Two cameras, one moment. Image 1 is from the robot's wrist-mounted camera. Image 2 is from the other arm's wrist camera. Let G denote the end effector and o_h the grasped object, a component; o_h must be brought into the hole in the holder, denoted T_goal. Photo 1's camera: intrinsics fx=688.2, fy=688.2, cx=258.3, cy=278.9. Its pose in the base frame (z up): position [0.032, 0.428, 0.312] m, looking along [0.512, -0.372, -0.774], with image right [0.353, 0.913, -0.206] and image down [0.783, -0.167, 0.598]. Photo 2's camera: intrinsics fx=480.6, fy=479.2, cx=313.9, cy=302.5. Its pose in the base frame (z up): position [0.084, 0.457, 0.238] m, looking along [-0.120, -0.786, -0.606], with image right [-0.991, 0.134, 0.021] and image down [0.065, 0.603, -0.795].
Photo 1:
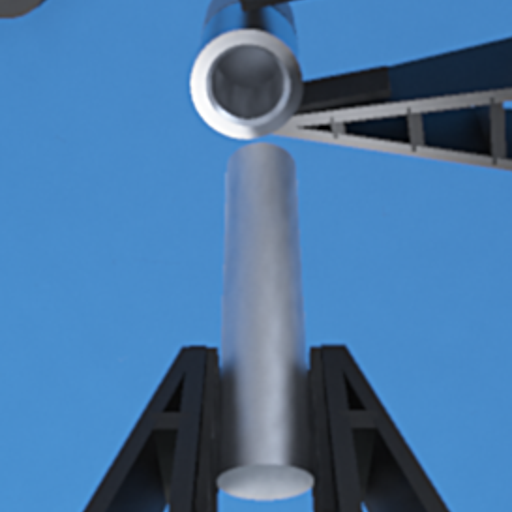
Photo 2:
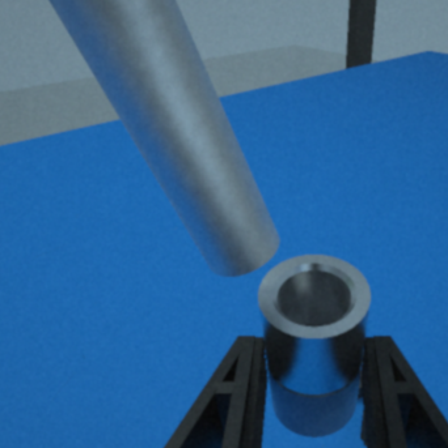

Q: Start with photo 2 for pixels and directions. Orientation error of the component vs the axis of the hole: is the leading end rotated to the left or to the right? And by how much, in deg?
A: 16° right
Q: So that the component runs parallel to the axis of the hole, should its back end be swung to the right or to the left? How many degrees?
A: 16° right
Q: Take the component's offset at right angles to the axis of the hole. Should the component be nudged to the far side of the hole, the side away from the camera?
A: No
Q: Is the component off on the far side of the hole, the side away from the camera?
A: Yes
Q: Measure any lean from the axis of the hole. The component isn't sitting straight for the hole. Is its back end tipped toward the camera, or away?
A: Away
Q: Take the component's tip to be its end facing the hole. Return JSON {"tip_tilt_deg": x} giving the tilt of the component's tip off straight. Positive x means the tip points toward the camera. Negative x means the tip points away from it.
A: {"tip_tilt_deg": 5}
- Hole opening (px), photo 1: [247, 86]
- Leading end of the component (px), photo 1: [261, 169]
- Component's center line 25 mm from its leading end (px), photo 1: [262, 267]
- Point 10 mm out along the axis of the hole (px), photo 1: [246, 105]
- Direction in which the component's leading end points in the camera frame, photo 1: [-0.01, -0.80, 0.60]
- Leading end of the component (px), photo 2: [243, 250]
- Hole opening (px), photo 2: [314, 293]
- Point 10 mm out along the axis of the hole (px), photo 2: [314, 257]
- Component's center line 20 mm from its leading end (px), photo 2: [194, 154]
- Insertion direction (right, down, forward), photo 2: [0.00, 0.65, 0.76]
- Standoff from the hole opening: 12 mm
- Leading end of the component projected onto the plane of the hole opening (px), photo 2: [250, 292]
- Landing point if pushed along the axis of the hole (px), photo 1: [261, 144]
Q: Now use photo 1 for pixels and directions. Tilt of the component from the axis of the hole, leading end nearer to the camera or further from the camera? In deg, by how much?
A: 17° nearer
